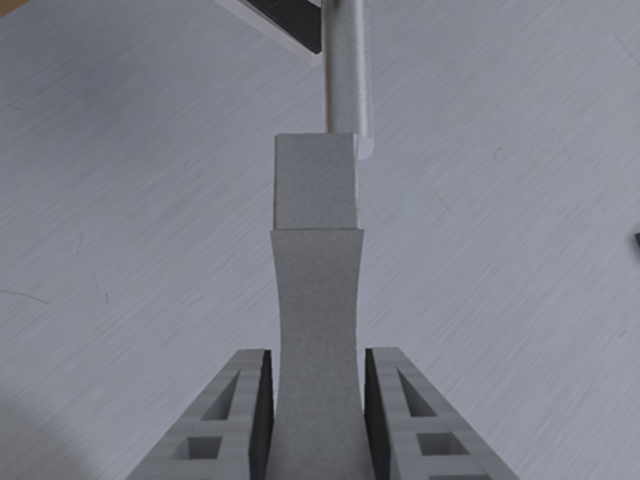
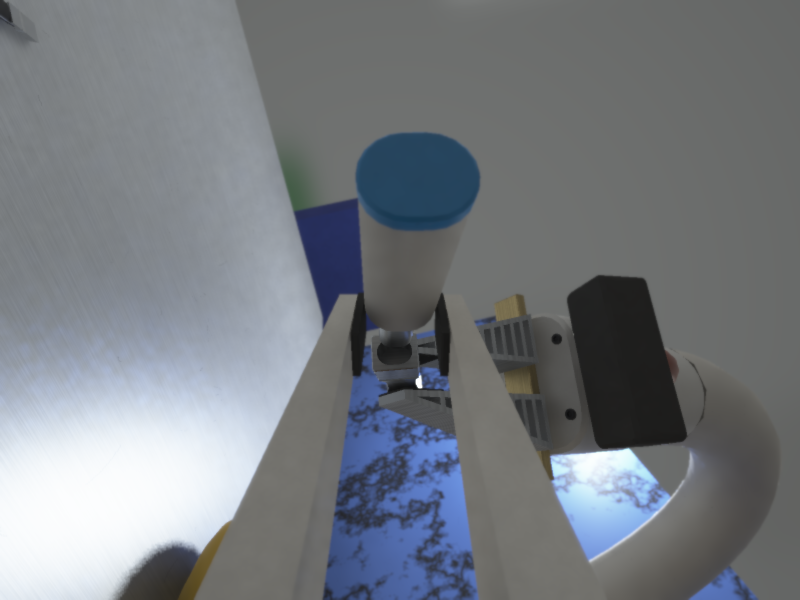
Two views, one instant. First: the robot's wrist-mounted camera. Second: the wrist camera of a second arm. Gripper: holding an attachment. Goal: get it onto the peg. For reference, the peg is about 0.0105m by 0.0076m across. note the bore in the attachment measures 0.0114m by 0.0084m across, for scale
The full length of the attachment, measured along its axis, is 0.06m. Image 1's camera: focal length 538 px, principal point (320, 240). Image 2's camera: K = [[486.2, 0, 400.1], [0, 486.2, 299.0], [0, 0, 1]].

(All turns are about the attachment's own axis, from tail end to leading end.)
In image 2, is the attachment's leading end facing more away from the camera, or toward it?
toward

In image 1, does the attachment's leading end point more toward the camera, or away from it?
away

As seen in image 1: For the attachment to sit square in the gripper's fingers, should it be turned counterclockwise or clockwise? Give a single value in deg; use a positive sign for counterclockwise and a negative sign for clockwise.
0

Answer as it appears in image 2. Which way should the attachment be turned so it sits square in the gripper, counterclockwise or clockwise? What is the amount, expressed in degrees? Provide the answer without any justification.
0°
